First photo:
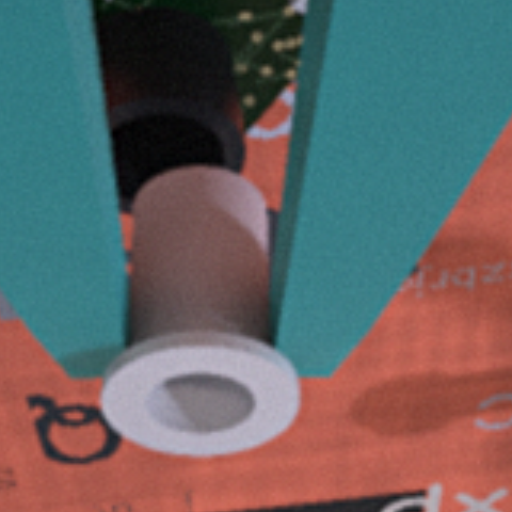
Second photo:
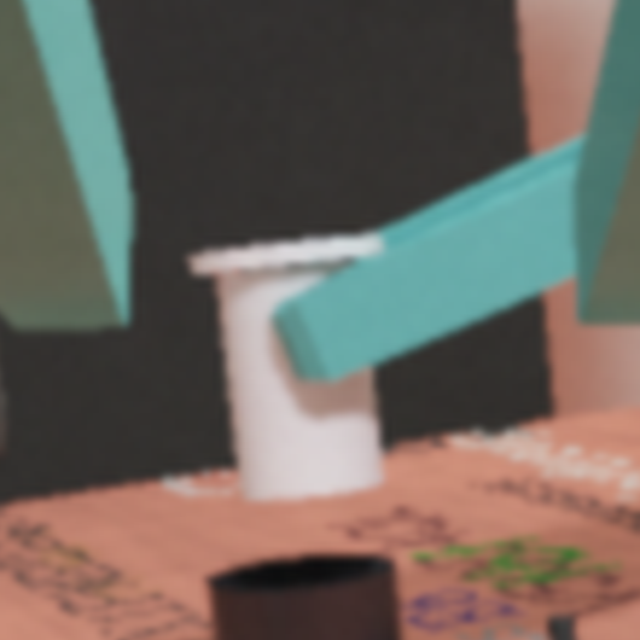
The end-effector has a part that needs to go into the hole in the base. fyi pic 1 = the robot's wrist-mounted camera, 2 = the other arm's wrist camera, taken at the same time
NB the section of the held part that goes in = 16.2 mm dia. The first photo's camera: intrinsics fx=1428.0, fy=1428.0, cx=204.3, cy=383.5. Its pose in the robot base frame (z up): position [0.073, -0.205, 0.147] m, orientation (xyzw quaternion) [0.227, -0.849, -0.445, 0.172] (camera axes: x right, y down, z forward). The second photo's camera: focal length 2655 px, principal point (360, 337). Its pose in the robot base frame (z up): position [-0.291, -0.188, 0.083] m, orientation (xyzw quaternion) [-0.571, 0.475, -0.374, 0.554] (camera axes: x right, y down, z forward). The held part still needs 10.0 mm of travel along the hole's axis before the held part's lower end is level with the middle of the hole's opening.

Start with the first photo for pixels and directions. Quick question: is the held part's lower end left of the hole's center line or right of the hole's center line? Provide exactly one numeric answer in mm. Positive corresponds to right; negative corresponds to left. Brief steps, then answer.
Tip at (199, 212), hole at (158, 160)
Gap along the axis ≈ 10.0 mm
Pushed straight in, it lands at (192, 151)
Its miss has a component of 34.4 px right
Scale that way ≈ 7.98 px/mm
Offset = 34.4 / 7.98 = 4.3 mm
=> +4.3
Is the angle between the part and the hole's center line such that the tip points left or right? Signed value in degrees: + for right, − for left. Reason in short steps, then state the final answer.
Tip at (199, 212)
20 mm back along its center line: (200, 346)
If it were straight, that would be at (215, 347)
The difference has a component of 14.7 px left
At about 8.81 px/mm, that's 14.7 / 8.81 = 1.7 mm
Its tail end leans asin(1.7 / 20) = 5° that way, so its tip points right
=> +5
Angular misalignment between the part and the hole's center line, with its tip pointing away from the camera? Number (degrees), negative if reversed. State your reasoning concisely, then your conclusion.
If it were straight, the part would be seen about 50° from end-on
It's seen about 49° from end-on
Its tail end leans 50 - 49 = 1° towards the camera, so its tip points away from the camera
=> +1
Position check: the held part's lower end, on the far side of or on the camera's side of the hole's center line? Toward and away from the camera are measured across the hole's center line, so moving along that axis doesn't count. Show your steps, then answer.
The first photo: tip at (199, 212), hole at (158, 160)
The second photo: tip at (312, 489), hole at (301, 571)
Let g be the gap along the axis, d the offset away from the first photo's camera, and s the offset to the right in the first photo
s ≈ 4.3 mm
In the first photo it looks 6.7 mm out along the axis: 0.74 g + 0.67 d - 0.01 s = 6.7
In the second photo it looks 2.2 mm across the axis (right is positive): -0.95 d + 0.31 s = 2.2
Solving: g = 9.9 mm, d = -0.9 mm
=> Camera's side
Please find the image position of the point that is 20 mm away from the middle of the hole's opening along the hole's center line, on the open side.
(171, 287)
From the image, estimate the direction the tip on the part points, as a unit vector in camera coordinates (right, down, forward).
[-0.01, -0.83, 0.56]
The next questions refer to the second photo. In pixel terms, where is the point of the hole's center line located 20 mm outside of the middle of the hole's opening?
(283, 400)
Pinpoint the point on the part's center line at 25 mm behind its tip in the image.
(288, 270)
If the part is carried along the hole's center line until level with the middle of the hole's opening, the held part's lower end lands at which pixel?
(321, 575)
